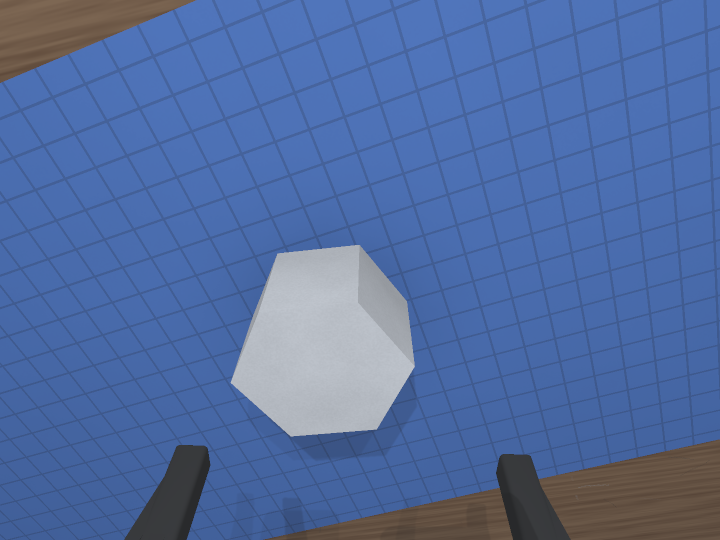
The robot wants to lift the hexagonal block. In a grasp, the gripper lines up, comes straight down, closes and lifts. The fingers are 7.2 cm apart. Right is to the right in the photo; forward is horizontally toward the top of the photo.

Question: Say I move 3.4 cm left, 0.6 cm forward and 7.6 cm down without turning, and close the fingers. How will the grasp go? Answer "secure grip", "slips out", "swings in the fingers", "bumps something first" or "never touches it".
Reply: bumps something first

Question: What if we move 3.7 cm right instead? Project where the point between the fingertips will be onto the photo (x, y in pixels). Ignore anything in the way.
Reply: (500, 461)

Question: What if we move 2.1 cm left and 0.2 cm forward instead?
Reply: (267, 451)
